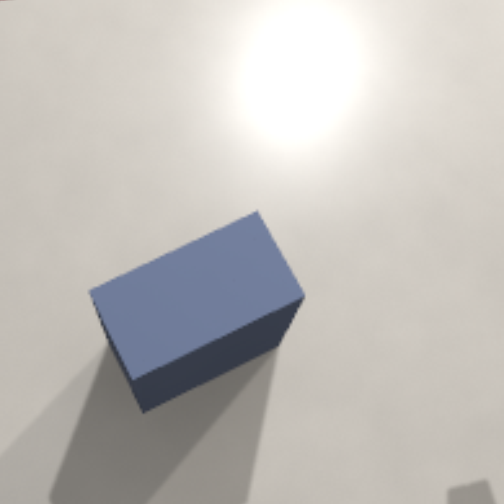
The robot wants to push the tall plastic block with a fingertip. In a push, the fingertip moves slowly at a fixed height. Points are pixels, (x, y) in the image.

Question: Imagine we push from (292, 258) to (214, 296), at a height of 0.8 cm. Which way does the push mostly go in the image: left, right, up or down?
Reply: left

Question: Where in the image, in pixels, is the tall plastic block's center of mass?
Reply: (194, 321)

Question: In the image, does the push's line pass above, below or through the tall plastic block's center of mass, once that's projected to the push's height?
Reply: Above it

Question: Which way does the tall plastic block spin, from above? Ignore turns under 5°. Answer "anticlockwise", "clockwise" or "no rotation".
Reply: anticlockwise
